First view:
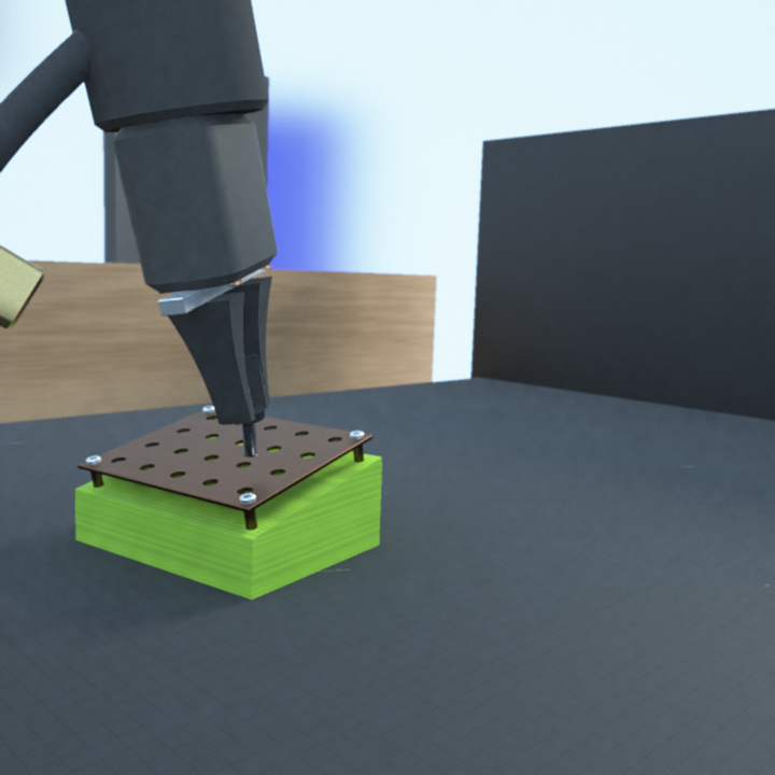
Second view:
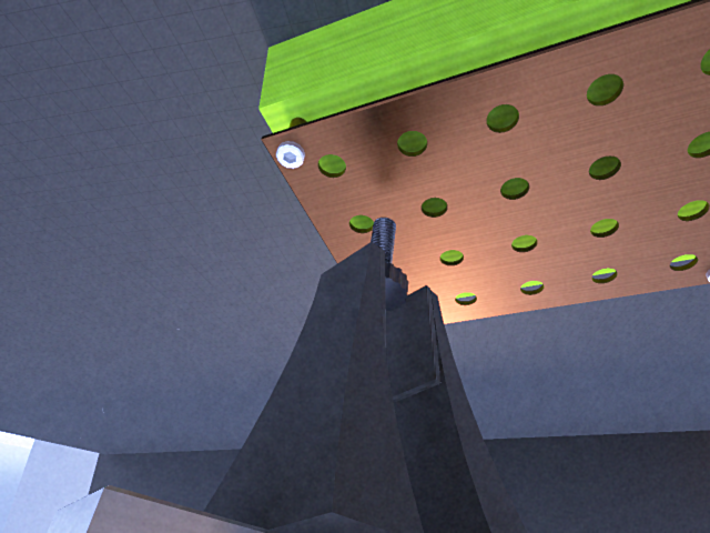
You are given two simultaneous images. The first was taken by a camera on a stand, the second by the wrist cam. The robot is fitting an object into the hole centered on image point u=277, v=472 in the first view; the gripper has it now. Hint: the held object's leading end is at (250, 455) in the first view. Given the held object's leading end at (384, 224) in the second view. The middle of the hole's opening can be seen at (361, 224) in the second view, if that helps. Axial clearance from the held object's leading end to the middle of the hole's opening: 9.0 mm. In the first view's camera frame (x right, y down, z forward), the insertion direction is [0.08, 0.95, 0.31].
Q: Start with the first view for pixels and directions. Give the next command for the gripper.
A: Swing the object's rear end 4.2° left, pivoting on its tip. Move the object 11 mm right and 2 mm to the near side. Then guide it straight in.
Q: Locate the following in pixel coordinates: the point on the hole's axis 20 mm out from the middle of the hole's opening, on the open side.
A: (272, 430)
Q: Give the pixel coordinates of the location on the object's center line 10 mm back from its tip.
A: (249, 434)
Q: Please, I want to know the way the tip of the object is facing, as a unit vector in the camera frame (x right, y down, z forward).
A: [0.00, 0.95, 0.33]
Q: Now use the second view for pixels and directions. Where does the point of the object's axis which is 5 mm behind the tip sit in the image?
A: (382, 239)
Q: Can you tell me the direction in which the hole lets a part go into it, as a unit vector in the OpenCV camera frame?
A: [0.07, -0.74, 0.67]
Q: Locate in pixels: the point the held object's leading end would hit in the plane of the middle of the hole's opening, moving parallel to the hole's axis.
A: (386, 201)
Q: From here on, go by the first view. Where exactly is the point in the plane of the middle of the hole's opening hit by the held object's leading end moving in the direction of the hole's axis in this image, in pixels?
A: (253, 473)
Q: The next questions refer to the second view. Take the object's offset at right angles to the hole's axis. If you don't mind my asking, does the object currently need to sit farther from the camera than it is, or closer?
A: farther
